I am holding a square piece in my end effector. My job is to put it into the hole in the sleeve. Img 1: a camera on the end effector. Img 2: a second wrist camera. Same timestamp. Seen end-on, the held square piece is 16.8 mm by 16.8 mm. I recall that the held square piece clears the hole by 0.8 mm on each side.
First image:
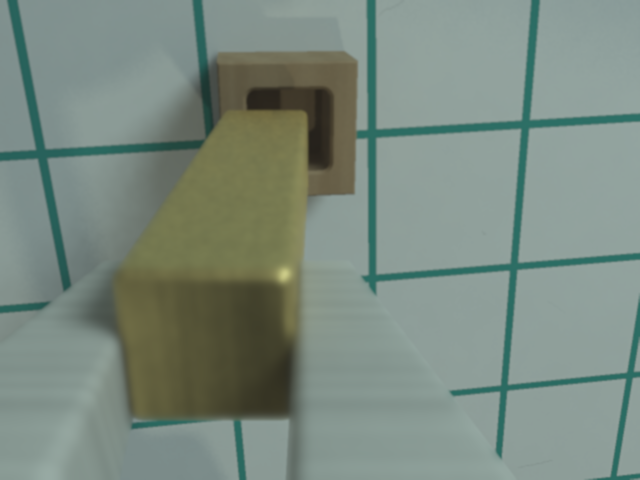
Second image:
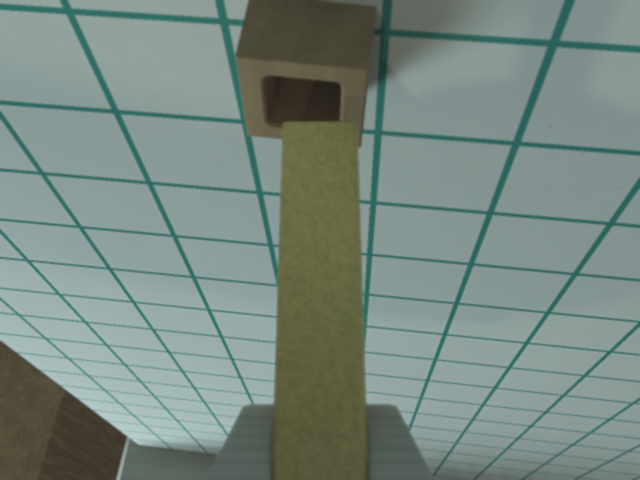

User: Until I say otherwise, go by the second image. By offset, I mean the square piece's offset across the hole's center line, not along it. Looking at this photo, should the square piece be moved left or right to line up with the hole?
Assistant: It should be moved left.

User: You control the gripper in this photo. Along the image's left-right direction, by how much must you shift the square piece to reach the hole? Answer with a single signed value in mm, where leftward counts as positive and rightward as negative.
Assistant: +5.4 mm

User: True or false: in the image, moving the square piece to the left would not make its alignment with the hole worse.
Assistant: True

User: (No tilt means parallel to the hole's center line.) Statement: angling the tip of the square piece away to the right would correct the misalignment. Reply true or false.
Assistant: true

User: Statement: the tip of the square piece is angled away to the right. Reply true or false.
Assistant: false

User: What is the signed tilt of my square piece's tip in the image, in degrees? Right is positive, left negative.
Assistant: -7°

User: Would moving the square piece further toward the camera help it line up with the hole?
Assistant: No

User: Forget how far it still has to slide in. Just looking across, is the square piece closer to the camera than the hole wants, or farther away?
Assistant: closer

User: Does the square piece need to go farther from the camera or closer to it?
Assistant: Farther from the camera, by 1.9 mm.
